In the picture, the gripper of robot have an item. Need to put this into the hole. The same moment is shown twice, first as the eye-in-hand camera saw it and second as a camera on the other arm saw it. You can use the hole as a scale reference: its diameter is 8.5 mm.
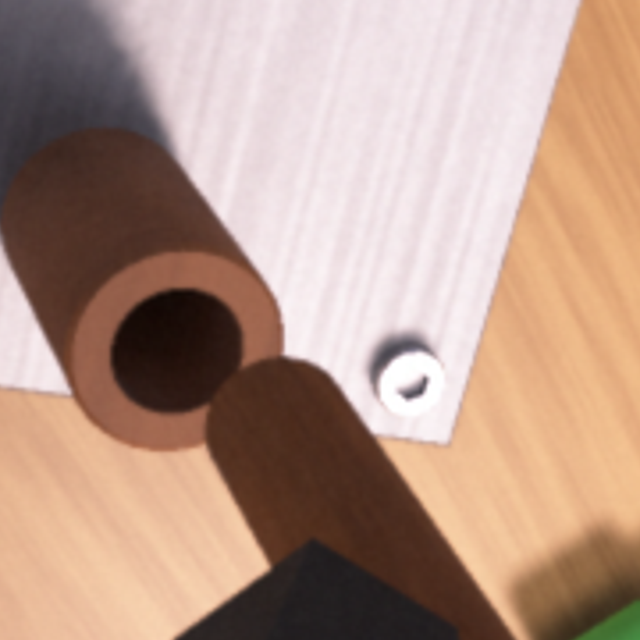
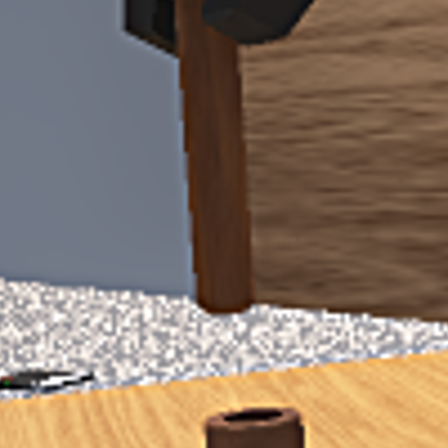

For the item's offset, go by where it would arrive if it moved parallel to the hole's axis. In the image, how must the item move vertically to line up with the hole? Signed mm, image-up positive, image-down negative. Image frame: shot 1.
-2 mm
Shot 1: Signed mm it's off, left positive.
-2 mm
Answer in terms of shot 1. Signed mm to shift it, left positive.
2 mm
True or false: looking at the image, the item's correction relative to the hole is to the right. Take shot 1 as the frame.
False
